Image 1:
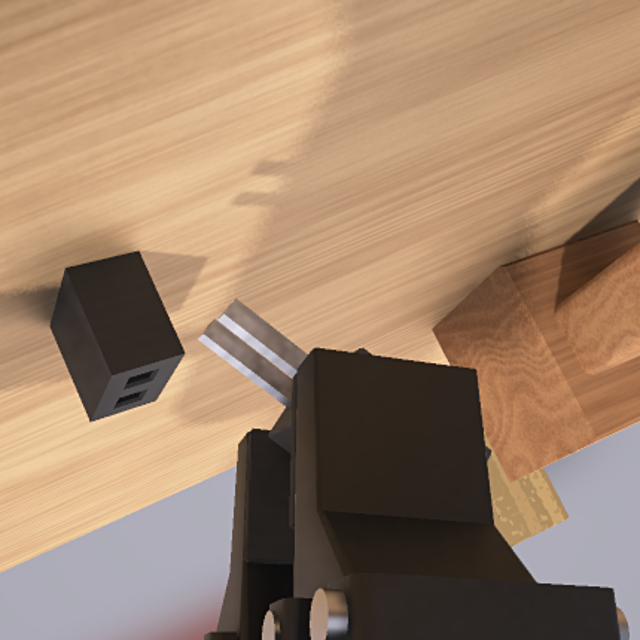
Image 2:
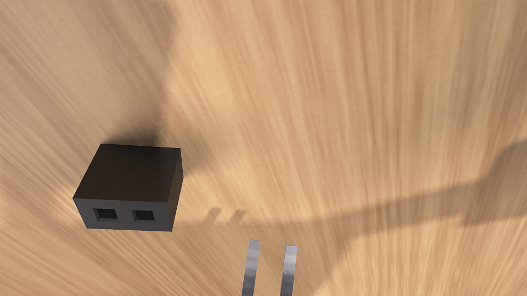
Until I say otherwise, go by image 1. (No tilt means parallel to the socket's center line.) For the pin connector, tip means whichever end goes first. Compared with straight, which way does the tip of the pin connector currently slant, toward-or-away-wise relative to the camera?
Toward the camera
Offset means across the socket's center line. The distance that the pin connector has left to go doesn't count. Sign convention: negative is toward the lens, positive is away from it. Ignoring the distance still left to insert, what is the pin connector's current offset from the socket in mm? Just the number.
-29.9
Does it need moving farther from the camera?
Yes.
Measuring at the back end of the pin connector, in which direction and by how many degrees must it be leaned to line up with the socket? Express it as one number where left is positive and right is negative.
+29°
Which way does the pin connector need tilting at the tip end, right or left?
Right
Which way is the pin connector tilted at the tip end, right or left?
Left
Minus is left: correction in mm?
-12.9 mm
